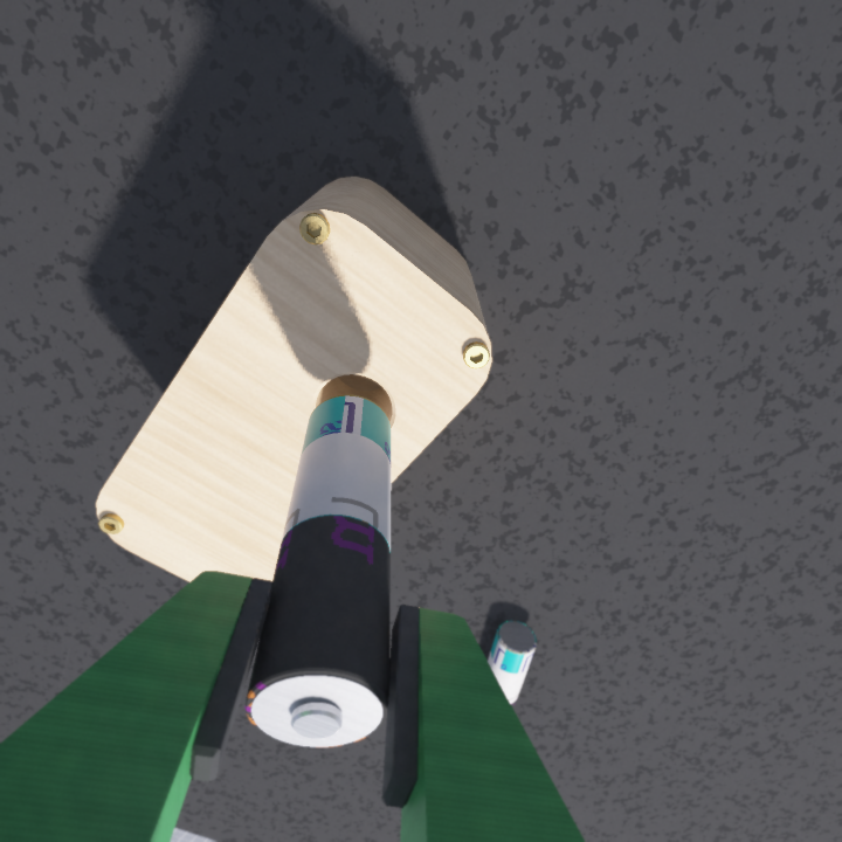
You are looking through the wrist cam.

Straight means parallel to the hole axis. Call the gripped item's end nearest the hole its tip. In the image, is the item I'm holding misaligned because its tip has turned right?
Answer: No
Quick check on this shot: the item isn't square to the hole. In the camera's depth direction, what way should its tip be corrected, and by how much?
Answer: Away from the camera, 4°
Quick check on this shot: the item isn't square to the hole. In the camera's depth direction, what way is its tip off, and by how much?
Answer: Toward the camera, 4°
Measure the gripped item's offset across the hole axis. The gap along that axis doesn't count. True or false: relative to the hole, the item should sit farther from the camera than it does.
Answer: True
